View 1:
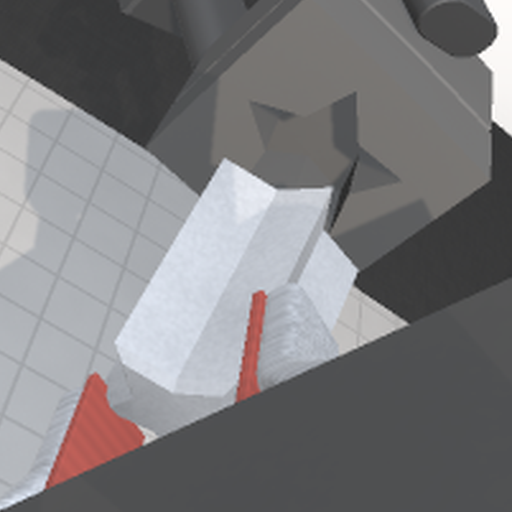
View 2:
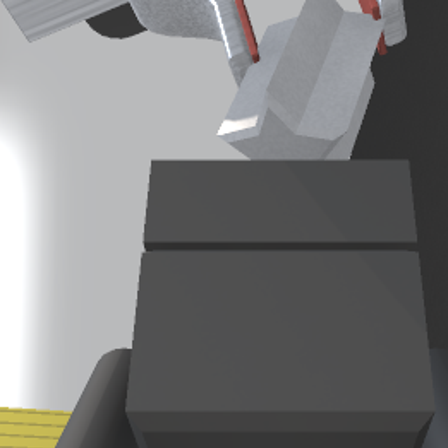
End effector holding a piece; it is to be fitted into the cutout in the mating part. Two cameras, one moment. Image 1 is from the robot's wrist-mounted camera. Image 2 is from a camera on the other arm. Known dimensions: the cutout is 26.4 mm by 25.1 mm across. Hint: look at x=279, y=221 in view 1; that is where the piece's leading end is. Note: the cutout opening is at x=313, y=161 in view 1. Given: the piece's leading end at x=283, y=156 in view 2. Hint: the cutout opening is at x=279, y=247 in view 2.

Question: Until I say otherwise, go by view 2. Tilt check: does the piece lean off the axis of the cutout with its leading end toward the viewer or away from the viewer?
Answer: Toward

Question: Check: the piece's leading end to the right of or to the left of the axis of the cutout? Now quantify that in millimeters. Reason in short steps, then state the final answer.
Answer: Leading end at x=283, y=156, cutout at x=279, y=247
Gap along the axis ≈ 19.0 mm
Pushed straight in, it lands at x=283, y=240
Its miss has a component of 4.0 px to the right
Scale that way ≈ 6.01 px/mm
Offset = 4.0 / 6.01 = 0.7 mm
So: Right, 0.7 mm

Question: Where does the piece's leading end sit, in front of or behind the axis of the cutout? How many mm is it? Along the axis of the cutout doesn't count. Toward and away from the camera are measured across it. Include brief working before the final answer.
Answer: View 2: leading end at x=283, y=156, cutout at x=279, y=247
View 1: leading end at x=279, y=221, cutout at x=313, y=161
Let g be the gap along the axis, d the offset away from view 2's camera, and s the offset to the right in view 2
s ≈ 0.7 mm
In view 2 it looks 15.8 mm out along the axis: 0.77 g - 0.64 d = 15.8
In view 1 it looks -1.9 mm across the axis (right is positive): 0.87 d - 0.48 s = -1.9
Solving: g = 19.0 mm, d = -1.8 mm
So: In front, 1.8 mm

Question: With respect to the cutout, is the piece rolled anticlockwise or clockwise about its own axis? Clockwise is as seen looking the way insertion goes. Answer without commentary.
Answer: Clockwise
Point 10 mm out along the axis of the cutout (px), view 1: x=303, y=194
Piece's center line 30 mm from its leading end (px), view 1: x=192, y=389
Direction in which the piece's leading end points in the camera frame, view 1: [0.38, -0.78, 0.50]
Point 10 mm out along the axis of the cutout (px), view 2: x=279, y=202
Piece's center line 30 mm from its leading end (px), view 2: x=325, y=51
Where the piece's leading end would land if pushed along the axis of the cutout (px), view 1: x=302, y=155
